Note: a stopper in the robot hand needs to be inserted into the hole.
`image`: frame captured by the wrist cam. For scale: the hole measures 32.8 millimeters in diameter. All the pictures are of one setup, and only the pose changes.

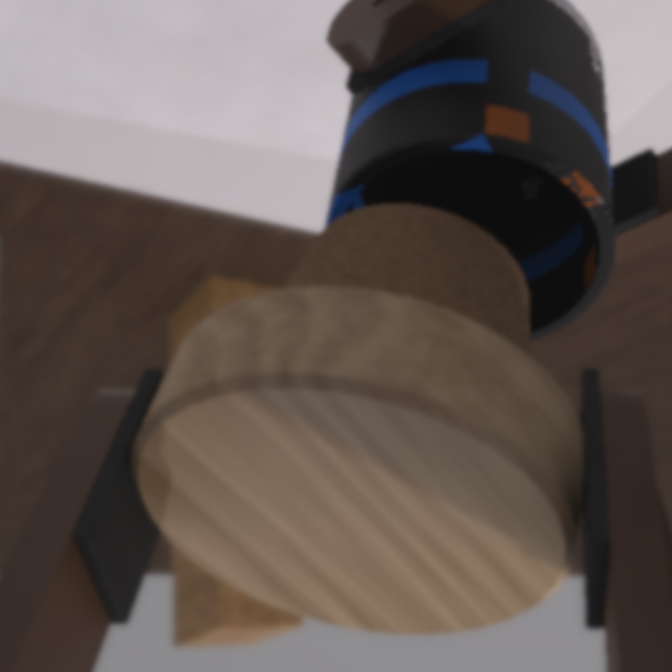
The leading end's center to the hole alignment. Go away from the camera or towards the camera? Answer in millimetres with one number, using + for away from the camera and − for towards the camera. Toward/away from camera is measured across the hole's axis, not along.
-1.4
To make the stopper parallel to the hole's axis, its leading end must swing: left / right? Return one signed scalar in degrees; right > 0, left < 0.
-6.5
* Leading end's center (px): (417,292)
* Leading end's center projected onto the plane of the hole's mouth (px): (420,258)
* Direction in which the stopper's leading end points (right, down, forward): [0.14, -0.74, 0.66]
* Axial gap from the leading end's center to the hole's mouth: 6.0 mm

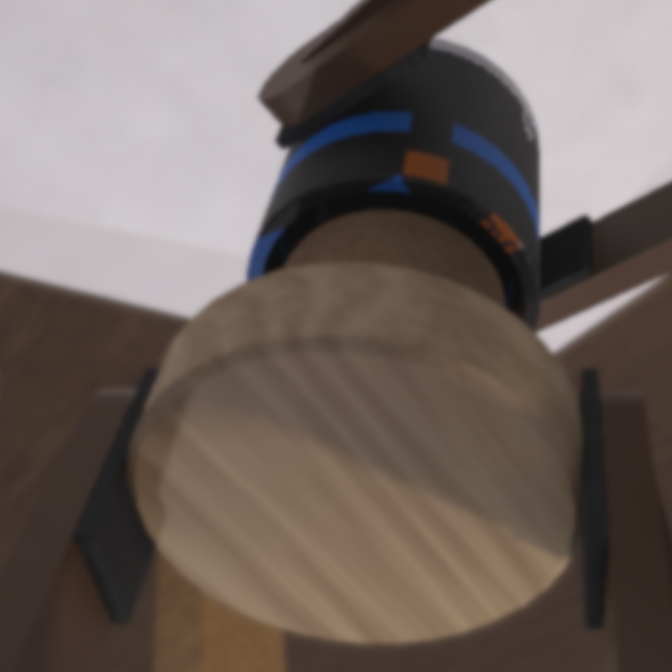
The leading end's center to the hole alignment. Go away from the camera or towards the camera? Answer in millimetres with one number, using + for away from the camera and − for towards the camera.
0.0
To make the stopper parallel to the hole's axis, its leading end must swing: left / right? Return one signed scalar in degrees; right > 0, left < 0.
0.1
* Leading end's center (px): (393,304)
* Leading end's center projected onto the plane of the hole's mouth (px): (393,303)
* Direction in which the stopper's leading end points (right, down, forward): [0.03, -0.65, 0.76]
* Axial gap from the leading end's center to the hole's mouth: 0.2 mm
